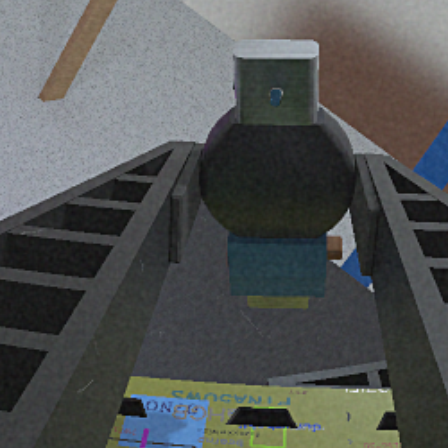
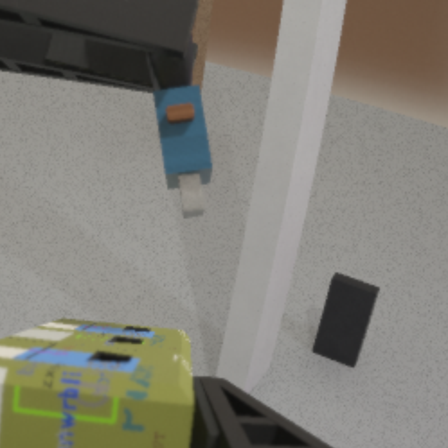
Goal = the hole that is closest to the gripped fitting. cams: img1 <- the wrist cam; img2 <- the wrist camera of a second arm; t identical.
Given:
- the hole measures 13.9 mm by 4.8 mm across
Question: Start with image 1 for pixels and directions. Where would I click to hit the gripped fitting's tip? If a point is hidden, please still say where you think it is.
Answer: (278, 301)
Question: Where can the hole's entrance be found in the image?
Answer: (262, 417)
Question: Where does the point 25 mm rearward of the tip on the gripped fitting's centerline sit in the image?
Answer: (277, 216)
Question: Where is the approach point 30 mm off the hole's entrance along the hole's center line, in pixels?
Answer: (267, 310)
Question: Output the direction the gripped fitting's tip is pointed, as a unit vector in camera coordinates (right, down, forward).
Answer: [0.04, 0.87, 0.50]
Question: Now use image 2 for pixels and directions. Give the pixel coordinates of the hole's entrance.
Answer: (127, 340)
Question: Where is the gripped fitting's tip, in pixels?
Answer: (193, 214)
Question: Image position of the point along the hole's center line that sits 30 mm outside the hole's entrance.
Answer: (142, 182)
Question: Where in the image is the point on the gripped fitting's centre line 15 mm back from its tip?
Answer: (182, 135)
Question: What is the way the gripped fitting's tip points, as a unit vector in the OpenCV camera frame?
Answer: [0.12, 0.99, -0.09]
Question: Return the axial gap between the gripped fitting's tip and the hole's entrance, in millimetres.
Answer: 25
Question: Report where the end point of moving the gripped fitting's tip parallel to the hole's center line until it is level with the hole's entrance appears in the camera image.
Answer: (181, 346)
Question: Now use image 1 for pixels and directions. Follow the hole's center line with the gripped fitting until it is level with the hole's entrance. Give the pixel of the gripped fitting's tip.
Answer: (273, 386)
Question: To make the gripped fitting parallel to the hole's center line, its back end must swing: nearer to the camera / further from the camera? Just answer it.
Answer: Further
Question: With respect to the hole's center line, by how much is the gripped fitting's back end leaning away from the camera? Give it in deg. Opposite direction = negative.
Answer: -13
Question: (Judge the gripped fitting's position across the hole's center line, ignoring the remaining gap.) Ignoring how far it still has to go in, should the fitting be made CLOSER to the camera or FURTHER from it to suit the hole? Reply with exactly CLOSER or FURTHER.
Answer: CLOSER
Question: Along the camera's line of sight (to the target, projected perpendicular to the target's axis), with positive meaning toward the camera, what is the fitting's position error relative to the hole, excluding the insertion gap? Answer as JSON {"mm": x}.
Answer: {"mm": -10}
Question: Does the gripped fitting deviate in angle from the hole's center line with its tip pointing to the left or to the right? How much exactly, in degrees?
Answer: 2° right
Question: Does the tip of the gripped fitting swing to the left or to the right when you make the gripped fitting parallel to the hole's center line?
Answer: Left
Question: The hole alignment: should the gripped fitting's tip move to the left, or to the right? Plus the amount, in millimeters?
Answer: 2 mm left
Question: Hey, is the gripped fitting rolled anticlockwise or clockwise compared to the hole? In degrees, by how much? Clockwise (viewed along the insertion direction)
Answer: 0°
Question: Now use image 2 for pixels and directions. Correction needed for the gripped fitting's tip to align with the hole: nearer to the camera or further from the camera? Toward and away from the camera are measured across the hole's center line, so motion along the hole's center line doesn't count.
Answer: Further
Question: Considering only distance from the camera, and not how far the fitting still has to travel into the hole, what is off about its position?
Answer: It is too close to the camera
